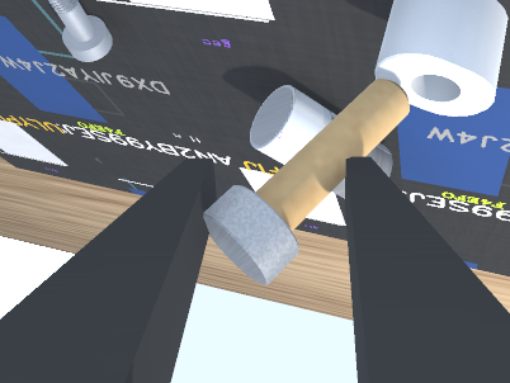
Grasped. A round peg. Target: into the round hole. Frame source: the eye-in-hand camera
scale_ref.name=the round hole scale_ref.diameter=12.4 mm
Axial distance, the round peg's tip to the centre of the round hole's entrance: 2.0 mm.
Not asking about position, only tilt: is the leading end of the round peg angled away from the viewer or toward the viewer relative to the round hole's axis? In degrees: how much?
Away, 7°

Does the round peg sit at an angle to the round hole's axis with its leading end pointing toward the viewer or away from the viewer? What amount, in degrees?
Away, 7°

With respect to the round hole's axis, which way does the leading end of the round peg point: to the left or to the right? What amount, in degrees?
Right, 26°

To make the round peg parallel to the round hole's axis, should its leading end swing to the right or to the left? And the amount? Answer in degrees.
Left, 26°

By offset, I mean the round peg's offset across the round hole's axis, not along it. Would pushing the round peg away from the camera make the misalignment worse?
Yes
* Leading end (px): (395, 93)
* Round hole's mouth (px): (435, 88)
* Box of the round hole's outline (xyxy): [410, 74, 460, 101]
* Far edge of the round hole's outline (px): (431, 100)
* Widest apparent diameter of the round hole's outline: 51 px
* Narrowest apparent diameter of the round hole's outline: 26 px
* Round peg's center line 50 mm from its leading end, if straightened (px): (347, 285)
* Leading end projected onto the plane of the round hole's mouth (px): (397, 86)
